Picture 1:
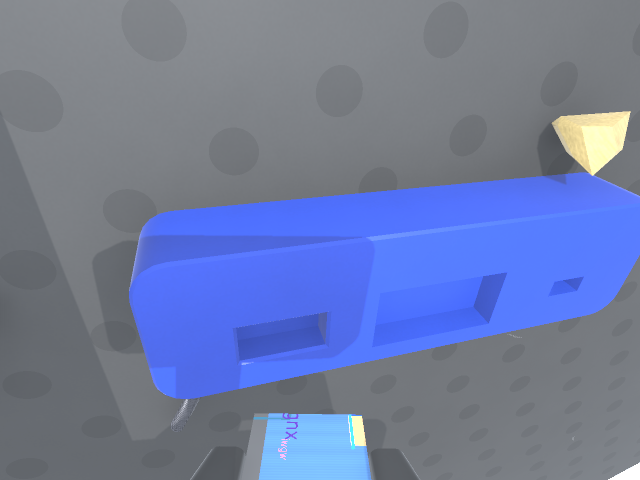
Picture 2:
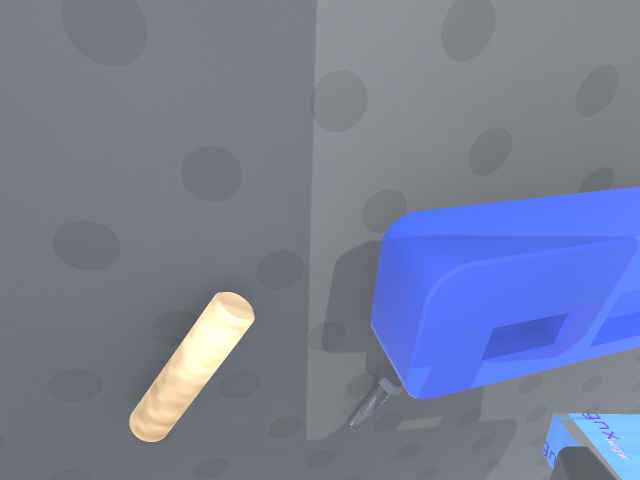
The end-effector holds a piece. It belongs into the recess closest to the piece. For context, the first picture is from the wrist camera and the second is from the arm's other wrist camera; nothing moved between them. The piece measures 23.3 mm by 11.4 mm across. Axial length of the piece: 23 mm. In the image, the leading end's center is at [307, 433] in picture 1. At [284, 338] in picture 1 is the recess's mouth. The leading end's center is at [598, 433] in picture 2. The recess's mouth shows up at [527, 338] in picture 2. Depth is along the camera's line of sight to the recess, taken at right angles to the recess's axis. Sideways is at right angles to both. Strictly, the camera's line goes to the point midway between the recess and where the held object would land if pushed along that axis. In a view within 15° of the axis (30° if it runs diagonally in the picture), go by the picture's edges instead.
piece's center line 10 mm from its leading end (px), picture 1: [306, 473]
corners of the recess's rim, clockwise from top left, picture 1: [236, 330], [328, 314], [326, 346], [240, 363]
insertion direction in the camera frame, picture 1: [-0.28, -0.52, 0.80]
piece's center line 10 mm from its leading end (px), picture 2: [633, 473]
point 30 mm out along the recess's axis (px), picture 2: [630, 444]
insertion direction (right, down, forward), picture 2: [-0.28, -0.52, 0.80]
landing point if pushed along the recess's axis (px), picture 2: [522, 351]
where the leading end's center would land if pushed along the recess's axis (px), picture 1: [285, 351]

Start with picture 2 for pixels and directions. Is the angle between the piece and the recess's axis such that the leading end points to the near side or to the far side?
far side

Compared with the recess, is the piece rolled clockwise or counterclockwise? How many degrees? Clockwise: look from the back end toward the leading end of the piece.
clockwise, 2°

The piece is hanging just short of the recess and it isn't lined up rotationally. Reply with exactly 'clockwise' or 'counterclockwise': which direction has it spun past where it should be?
clockwise

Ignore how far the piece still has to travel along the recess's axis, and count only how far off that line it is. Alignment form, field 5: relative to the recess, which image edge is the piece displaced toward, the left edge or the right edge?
Left edge

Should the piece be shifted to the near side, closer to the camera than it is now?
Yes

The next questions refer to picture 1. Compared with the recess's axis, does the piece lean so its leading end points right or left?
right
